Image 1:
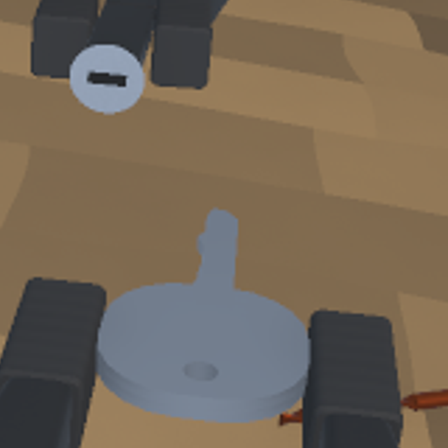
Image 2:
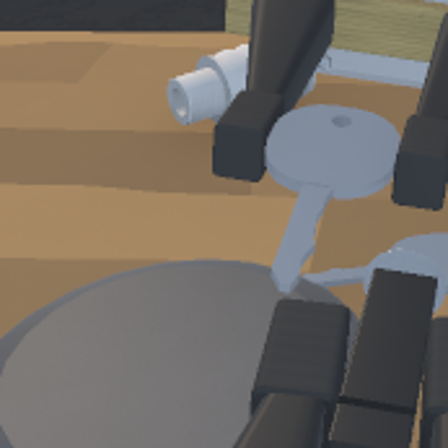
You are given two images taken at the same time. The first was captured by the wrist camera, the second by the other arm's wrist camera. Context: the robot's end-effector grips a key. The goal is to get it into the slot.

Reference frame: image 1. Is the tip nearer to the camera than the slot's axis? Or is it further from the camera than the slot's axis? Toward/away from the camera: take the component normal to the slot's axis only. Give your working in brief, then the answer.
Image 1: tip at (218, 215), slot at (107, 79)
Image 2: tip at (284, 288), slot at (404, 285)
Let g be the gap along the axis, d the offset away from image 1's camera, and s the offset to the right in image 1
s ≈ 21.7 mm
In image 1 it looks 14.0 mm out along the axis: 0.44 g + 0.89 d - 0.12 s = 14.0
In image 2 it looks -4.7 mm out along the axis: 0.6 g - 0.79 d - 0.16 s = -4.7
Solving: g = 13.6 mm, d = 11.9 mm
Final answer: further
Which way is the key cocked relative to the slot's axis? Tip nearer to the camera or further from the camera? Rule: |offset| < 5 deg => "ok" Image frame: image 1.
further
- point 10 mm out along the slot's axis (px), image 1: (97, 106)
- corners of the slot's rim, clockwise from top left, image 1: (87, 71), (127, 75), (126, 87), (87, 82)
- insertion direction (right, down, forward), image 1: [0.05, -0.33, 0.94]
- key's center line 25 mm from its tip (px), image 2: (318, 191)
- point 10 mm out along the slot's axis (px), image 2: (413, 245)
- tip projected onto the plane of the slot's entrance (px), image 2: (263, 343)
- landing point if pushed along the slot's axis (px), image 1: (223, 171)
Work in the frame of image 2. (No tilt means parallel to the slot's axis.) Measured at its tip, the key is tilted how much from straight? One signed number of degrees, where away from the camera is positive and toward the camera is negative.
+7°
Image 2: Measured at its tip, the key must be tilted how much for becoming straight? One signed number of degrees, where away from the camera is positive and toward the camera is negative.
-7°
